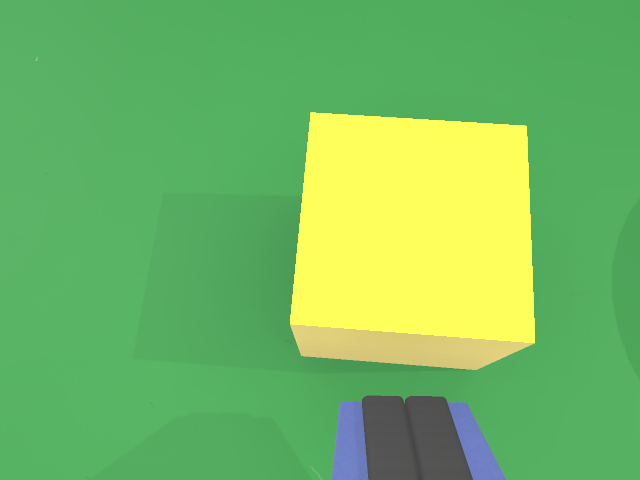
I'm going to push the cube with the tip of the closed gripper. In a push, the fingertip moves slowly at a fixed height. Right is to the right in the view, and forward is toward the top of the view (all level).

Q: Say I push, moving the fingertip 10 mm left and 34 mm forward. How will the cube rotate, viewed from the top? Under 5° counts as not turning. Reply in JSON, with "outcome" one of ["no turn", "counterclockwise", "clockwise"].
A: {"outcome": "clockwise"}

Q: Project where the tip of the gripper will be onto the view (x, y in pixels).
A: (344, 275)

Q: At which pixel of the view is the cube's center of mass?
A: (401, 253)

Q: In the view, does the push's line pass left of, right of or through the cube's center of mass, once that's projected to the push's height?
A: Left of it
